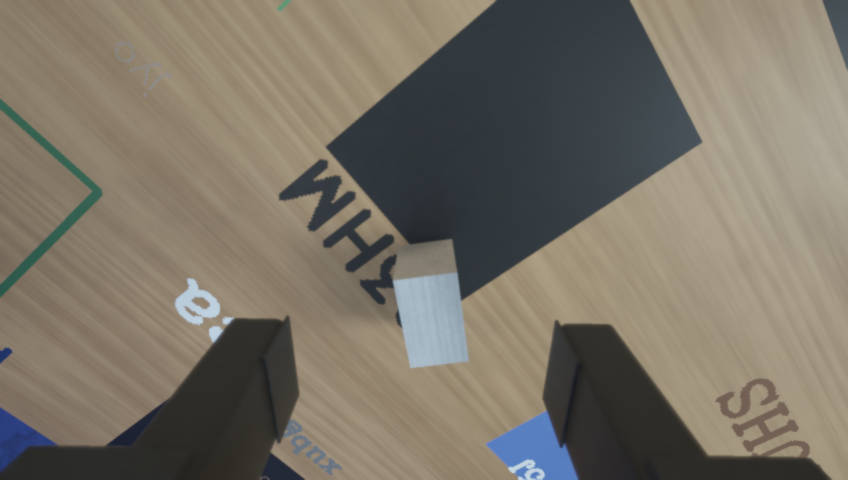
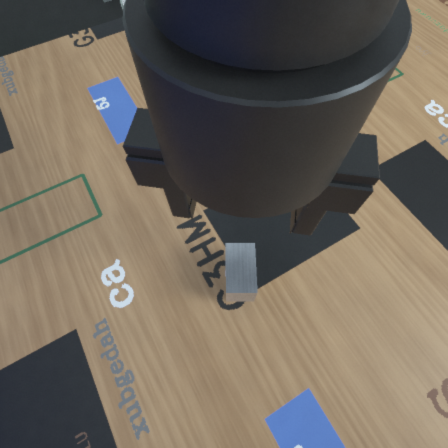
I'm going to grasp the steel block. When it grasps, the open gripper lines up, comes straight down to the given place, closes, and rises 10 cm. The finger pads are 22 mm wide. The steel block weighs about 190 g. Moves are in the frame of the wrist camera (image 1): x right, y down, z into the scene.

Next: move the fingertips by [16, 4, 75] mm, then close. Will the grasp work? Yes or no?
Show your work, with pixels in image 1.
Open fingertips: [392, 315] and [532, 317]
Their height above the table: 8 mm
Way in: clear.
The fingers overlap it by 22 mm from their tips.
Width at the pads: 23 mm
Once gripped, the pads press on it head-on.
Weight: about 190 g
Center of mass: [432, 300], 12 mm horizontally from the middle of where it's gripped
The pads can hold that.
Answer: Yes

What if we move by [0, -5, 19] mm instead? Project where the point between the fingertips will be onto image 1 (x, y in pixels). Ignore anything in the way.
[422, 320]

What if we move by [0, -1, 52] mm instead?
[422, 313]
